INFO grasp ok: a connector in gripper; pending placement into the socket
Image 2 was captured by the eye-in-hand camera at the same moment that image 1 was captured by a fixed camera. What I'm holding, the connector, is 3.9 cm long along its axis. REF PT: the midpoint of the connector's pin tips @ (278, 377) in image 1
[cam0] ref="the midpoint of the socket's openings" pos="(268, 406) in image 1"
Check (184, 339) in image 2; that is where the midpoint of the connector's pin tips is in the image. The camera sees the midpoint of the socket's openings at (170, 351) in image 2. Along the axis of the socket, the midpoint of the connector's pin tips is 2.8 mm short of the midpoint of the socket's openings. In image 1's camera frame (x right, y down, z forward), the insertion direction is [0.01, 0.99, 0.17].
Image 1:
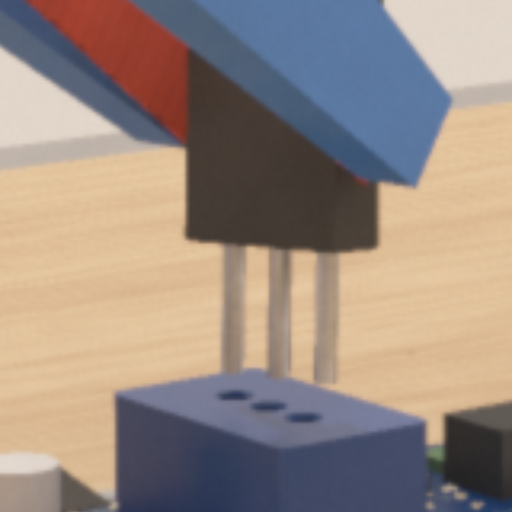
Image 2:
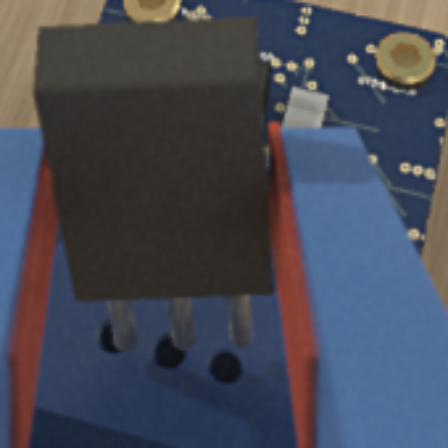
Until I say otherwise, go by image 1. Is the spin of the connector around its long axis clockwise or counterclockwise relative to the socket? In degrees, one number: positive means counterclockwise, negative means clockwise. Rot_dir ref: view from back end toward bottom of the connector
+16
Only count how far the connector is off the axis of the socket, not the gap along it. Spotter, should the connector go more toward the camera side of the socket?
No
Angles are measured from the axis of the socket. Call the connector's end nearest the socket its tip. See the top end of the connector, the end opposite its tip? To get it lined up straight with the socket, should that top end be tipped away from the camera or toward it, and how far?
Toward the camera, 7 degrees.
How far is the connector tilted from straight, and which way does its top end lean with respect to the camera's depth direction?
7 degrees, top end away from the camera
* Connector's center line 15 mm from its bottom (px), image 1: (281, 201)
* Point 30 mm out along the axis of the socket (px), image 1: (264, 60)
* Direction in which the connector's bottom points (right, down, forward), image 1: [-0.02, 1.00, 0.05]
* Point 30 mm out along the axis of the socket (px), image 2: (159, 182)
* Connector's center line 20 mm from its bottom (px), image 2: (166, 205)
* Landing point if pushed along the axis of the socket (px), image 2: (184, 353)
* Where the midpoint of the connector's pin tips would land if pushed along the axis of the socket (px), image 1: (278, 408)
